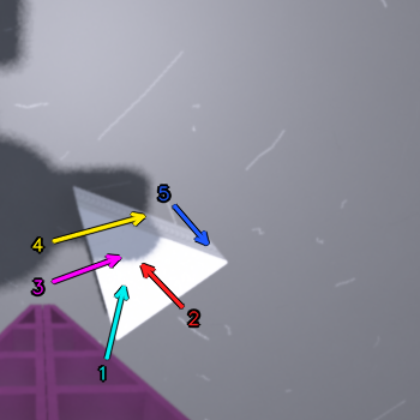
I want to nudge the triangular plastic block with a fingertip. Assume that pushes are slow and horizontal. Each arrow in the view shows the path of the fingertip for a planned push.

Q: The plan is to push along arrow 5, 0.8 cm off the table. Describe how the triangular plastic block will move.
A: It slides, and turns clockwise by about 15° (seen from above).
